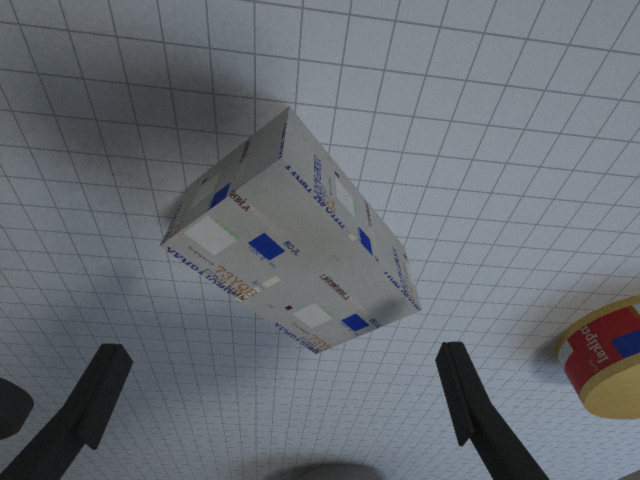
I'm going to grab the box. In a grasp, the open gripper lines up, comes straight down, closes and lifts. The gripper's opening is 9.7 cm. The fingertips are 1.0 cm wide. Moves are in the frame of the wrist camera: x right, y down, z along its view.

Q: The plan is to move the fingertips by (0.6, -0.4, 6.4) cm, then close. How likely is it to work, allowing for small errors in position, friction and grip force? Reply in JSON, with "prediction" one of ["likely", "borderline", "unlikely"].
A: {"prediction": "unlikely"}

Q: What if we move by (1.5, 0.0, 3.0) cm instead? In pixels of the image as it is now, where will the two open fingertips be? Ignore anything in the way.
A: (205, 328) and (450, 327)

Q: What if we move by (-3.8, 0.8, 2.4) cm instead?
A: (63, 354) and (319, 353)

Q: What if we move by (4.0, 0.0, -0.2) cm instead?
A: (255, 355) and (571, 353)

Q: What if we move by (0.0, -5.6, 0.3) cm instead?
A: (133, 174) and (435, 174)

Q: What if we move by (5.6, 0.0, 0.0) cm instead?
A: (309, 353) and (617, 351)

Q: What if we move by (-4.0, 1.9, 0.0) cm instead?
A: (0, 412) and (311, 409)
